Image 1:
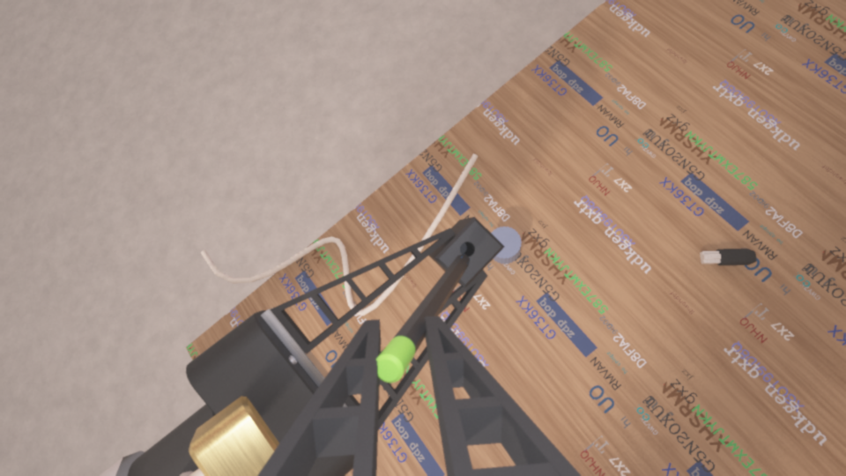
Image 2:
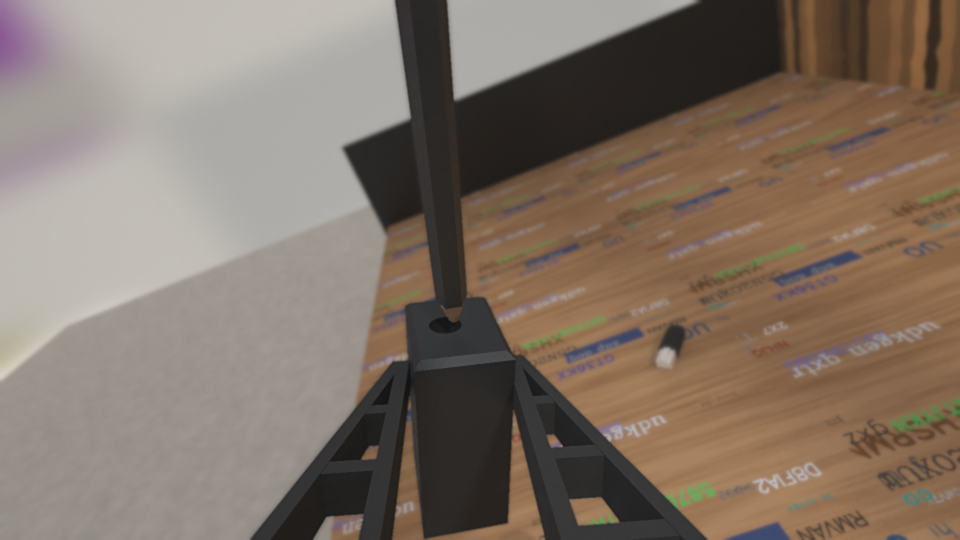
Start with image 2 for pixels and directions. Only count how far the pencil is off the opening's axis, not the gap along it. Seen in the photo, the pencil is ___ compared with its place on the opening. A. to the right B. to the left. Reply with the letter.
A
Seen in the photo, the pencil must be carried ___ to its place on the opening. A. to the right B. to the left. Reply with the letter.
B
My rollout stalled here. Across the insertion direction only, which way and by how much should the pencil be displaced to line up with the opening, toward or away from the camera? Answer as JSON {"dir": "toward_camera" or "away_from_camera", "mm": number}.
{"dir": "away_from_camera", "mm": 3}
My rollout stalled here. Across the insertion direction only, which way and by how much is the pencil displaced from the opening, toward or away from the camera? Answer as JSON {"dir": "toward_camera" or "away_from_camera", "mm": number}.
{"dir": "toward_camera", "mm": 3}
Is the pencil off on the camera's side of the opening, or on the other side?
the camera's side
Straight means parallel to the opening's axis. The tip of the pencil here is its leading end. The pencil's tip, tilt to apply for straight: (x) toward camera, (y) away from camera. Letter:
x
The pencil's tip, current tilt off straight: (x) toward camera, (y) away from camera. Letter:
y
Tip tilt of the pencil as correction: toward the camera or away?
As correction, the tip should be tilted 20° toward the camera.
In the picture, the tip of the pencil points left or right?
right
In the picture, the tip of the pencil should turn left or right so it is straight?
left
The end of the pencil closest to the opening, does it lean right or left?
It leans right.
